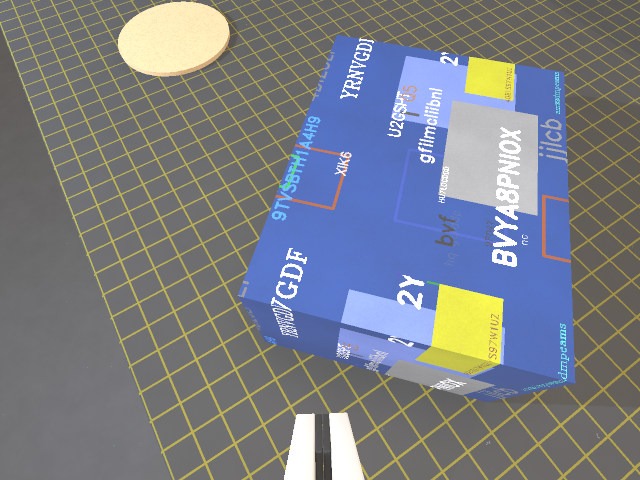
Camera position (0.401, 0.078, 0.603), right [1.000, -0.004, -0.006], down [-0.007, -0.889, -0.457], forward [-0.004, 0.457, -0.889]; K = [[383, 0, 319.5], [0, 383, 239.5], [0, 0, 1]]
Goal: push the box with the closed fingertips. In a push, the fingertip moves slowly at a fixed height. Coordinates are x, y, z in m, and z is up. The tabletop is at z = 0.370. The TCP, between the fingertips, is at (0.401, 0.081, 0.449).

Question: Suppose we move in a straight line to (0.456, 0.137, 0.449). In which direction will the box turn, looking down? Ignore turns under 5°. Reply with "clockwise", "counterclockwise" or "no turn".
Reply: counterclockwise
